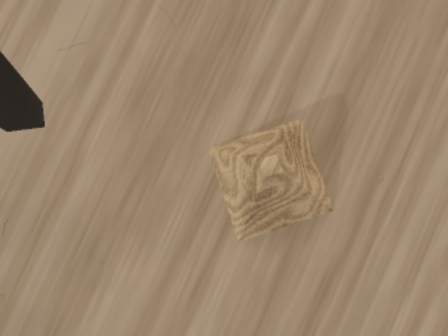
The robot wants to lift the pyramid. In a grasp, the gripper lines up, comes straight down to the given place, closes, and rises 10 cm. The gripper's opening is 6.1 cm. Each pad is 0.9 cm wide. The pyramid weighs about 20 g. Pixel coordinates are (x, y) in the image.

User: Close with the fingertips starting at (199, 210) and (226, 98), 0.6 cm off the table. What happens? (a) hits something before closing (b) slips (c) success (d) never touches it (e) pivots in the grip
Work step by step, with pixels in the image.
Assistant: Way in: clear.
The fingers overlap it by 0.3 cm from their tips.
They meet a corner or a slope.
That's too steep for friction to hold.
Answer: b
